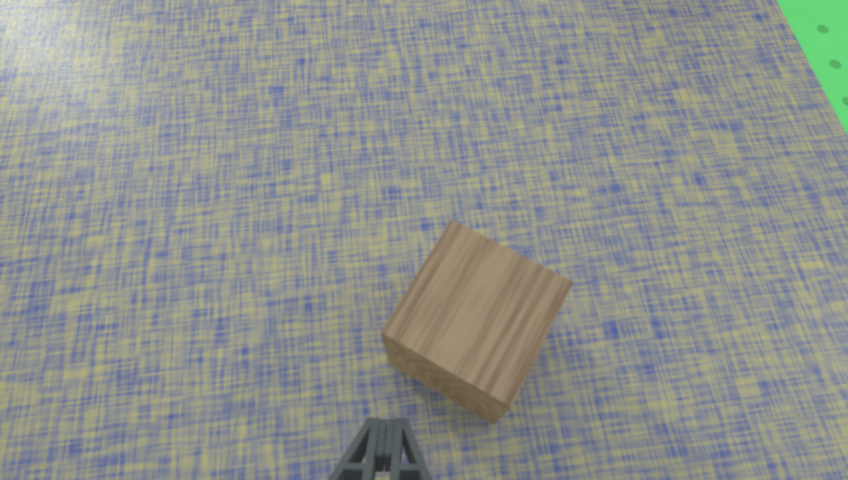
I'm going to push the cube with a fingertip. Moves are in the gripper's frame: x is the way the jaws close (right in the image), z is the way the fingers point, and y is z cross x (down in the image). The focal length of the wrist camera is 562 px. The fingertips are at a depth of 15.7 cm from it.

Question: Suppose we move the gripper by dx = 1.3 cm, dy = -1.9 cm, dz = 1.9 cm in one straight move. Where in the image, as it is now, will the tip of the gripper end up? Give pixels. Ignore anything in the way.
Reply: [434, 332]

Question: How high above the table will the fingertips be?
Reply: 3.3 cm

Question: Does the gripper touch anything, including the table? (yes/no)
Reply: yes

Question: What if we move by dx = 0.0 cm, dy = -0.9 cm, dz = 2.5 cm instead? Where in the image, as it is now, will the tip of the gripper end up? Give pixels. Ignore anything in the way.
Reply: [392, 351]

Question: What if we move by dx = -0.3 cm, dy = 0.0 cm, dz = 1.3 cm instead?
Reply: [379, 397]

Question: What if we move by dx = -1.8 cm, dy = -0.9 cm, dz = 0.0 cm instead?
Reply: [322, 399]

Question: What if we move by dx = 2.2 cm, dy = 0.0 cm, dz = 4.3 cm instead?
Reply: [458, 347]

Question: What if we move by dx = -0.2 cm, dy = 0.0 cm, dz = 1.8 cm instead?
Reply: [385, 388]
